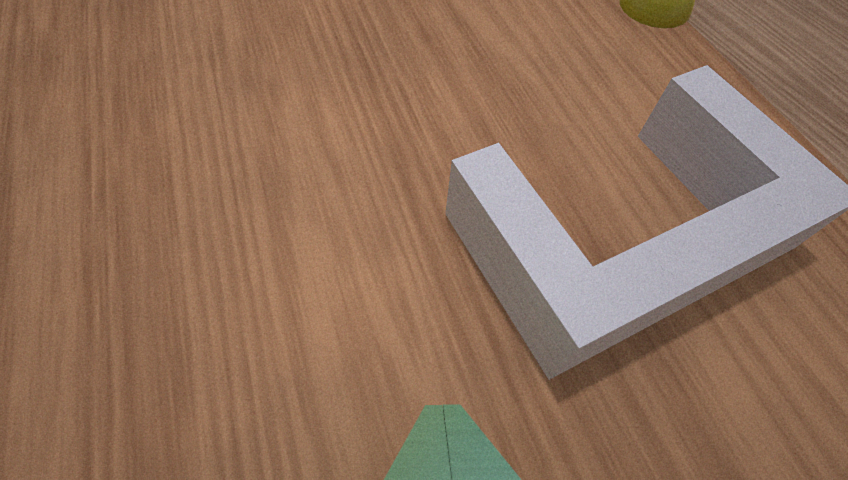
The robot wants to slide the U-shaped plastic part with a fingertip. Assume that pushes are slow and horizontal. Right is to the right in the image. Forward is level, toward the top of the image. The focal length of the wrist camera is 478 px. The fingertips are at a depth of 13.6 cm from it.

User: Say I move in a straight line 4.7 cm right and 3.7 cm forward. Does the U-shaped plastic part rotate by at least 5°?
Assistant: No.

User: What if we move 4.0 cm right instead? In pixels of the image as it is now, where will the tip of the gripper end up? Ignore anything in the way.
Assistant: [579, 424]

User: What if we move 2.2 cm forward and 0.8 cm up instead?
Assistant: [442, 340]
